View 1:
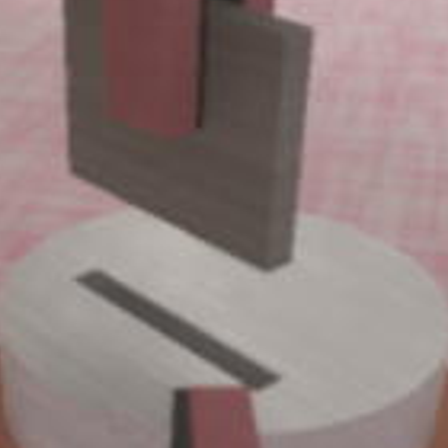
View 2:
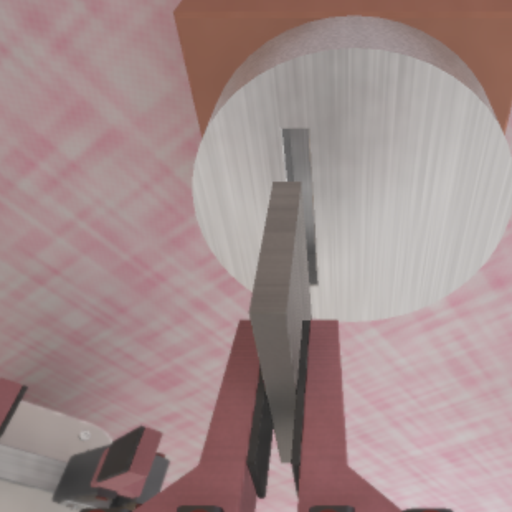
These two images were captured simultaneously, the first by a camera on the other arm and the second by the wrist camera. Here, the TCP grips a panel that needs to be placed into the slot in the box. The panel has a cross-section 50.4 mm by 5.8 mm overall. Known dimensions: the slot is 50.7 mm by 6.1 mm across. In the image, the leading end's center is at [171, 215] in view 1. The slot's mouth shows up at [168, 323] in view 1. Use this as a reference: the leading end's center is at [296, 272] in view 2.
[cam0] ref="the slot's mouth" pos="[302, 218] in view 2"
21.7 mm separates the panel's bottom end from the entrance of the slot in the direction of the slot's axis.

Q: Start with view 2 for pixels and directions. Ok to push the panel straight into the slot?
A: Yes. It's lined up and straight, so guide it straight in.

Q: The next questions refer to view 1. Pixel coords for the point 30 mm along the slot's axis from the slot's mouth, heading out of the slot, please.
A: [172, 170]

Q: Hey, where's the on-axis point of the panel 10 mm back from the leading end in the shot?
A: [172, 160]

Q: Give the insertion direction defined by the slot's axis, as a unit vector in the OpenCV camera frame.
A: [0.00, 0.83, 0.56]

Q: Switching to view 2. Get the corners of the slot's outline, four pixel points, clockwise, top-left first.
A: [281, 129], [308, 129], [317, 285], [297, 285]

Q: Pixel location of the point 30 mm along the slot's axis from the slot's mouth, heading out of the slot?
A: [294, 296]

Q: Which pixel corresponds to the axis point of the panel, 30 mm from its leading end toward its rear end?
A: [286, 373]

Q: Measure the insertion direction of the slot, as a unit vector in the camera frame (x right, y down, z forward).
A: [0.00, -0.73, 0.68]

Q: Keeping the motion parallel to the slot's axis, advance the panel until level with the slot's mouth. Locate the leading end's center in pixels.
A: [302, 218]

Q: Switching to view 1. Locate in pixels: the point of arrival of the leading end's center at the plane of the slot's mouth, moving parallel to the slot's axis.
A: [168, 323]
